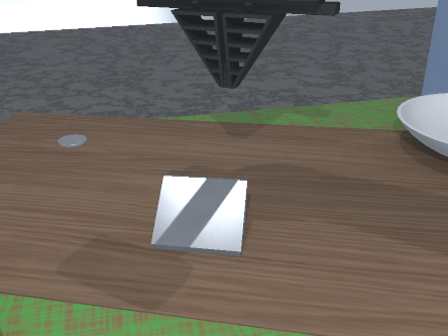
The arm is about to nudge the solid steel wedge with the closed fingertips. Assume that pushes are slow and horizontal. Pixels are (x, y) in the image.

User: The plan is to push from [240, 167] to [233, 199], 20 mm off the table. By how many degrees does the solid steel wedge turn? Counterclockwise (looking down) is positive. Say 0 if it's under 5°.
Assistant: -27
